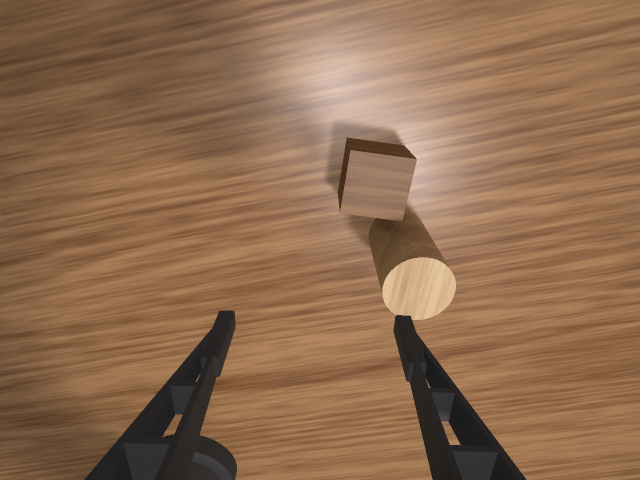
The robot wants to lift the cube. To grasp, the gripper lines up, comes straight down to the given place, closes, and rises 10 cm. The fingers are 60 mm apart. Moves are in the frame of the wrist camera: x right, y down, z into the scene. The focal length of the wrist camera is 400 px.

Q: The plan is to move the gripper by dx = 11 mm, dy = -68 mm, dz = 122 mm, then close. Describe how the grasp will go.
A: A finger hits the cube on the way in.

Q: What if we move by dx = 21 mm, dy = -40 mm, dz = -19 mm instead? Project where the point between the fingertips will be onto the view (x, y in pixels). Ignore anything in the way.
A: (378, 213)

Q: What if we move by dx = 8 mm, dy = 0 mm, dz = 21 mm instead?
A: (334, 311)

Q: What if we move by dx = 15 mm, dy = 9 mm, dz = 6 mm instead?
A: (353, 341)

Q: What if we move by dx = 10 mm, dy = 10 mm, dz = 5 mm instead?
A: (341, 343)

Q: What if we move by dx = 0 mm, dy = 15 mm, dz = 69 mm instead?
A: (316, 323)

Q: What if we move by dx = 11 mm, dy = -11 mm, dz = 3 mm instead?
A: (342, 290)

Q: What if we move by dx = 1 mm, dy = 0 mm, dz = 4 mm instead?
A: (316, 319)
